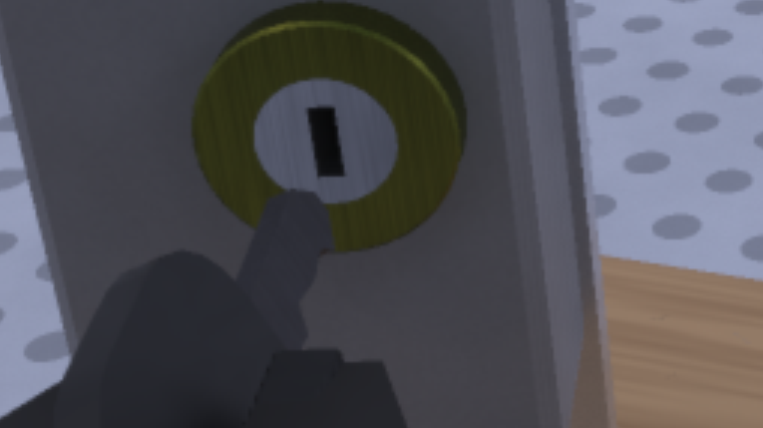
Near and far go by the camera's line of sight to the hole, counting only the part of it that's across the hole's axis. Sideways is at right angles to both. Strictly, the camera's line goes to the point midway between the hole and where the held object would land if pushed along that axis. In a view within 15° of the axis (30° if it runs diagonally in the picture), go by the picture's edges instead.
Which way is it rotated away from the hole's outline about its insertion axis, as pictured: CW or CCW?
CCW
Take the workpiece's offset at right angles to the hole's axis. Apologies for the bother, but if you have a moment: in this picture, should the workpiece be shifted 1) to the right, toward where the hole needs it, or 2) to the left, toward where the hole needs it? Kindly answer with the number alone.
2
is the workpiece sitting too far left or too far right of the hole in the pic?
too far right
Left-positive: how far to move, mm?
1 mm
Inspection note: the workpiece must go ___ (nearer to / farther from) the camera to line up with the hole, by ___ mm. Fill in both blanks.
Farther from, 4 mm
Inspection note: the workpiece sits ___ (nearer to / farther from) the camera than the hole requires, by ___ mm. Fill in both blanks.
Nearer to, 4 mm
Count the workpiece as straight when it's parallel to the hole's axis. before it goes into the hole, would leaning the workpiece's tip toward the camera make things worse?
yes
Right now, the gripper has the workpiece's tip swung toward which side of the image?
Left
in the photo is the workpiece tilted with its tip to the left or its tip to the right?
left
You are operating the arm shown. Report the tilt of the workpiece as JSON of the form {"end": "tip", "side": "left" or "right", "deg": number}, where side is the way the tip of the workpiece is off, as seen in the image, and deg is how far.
{"end": "tip", "side": "left", "deg": 2}
